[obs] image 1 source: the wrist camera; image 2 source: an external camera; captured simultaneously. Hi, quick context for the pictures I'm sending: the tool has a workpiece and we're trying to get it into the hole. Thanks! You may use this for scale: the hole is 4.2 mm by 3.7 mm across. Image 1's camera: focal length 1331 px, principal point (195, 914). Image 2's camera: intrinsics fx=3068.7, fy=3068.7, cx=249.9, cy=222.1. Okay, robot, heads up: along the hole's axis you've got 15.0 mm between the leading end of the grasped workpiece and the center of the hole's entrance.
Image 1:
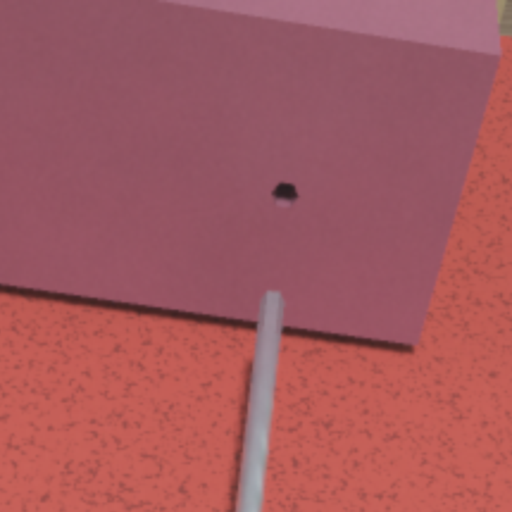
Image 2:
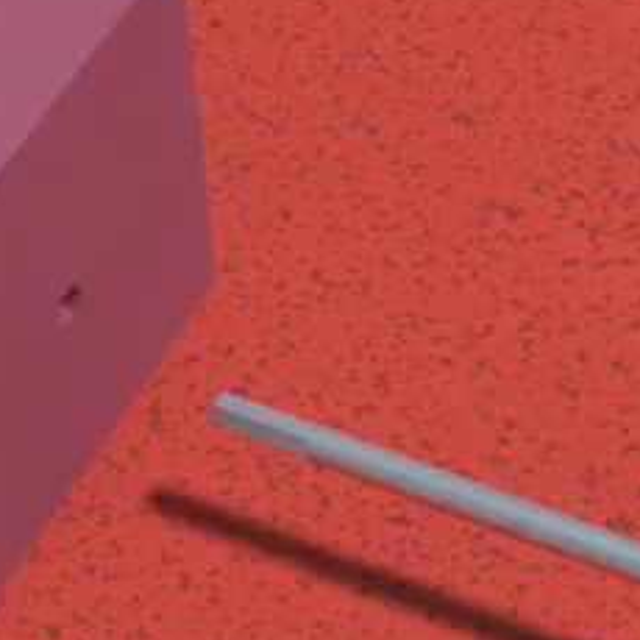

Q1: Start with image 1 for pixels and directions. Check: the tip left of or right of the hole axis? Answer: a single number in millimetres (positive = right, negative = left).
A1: -0.8
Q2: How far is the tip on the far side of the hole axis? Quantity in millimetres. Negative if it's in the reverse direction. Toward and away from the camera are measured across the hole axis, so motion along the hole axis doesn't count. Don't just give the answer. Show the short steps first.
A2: Image 1: tip at (272, 300), hole at (284, 195)
Image 2: tip at (218, 408), hole at (69, 305)
Let g be the gap along the axis, d the offset away from image 1's camera, and s the offset to the right in image 1
s ≈ -0.8 mm
In image 1 it looks 13.9 mm out along the axis: 0.5 g + 0.87 d = 13.9
In image 2 it looks 16.1 mm out along the axis: 0.91 g + 0.35 d + 0.22 s = 16.1
Solving: g = 15.1 mm, d = 7.3 mm
Final answer: +7.3
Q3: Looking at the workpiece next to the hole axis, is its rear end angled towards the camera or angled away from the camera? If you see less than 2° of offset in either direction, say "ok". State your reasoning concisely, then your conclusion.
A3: If it were straight, the workpiece would be seen about 33° from end-on
It's seen about 33° from end-on
Its rear end leans 33 - 33 = 0°
Final answer: ok
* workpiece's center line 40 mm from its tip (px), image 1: (252, 479)
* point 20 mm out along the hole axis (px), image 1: (279, 273)
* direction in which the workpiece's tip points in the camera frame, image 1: [0.10, -0.85, 0.53]
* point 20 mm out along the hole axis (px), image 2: (261, 369)
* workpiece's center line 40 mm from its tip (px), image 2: (615, 554)
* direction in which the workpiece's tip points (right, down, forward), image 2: [-0.88, -0.30, 0.38]
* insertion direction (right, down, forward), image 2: [-0.89, -0.28, 0.37]
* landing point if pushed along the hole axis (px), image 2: (78, 360)
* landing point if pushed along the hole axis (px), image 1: (276, 242)
